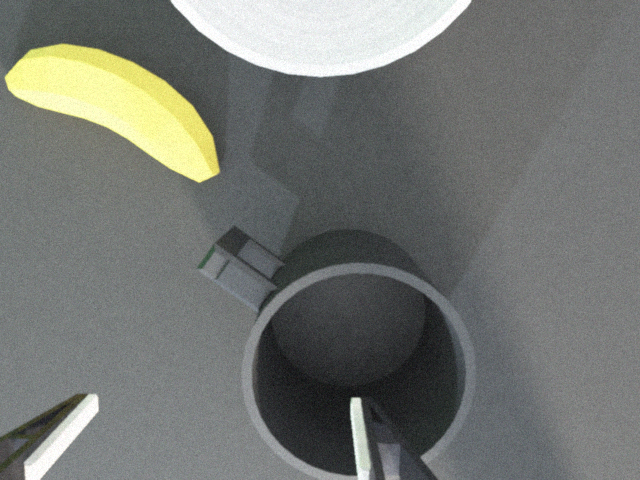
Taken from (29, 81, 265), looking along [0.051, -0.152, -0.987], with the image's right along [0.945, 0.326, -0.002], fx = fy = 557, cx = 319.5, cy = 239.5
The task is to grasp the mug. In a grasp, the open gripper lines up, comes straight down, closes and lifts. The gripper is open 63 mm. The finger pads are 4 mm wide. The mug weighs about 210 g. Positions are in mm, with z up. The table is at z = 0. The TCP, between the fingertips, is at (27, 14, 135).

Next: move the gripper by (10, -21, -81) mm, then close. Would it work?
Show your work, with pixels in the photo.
Open fingertips: (189, 365) and (347, 367)
Their height above the table: 54 mm
Way in: clear.
The fingers overlap it by 27 mm from their tips.
Width at the pads: 4 mm
Once gripped, the pads press on it head-on.
Weight: about 210 g
Center of mass: (340, 325), 35 mm horizontally from the middle of where it's gripped
The pads can hold that.
Answer: Yes.

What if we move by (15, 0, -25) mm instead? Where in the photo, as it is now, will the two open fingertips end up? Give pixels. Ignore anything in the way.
(181, 379) and (394, 382)

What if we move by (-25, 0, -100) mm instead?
(134, 278) and (282, 280)

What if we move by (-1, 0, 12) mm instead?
(72, 424) and (349, 428)

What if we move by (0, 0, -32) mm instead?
(139, 355) and (345, 358)

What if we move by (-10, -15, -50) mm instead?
(115, 365) and (299, 368)

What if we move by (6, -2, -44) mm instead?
(167, 352) and (359, 355)

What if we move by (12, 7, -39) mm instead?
(189, 340) and (388, 343)

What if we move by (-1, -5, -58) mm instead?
(155, 340) and (334, 343)
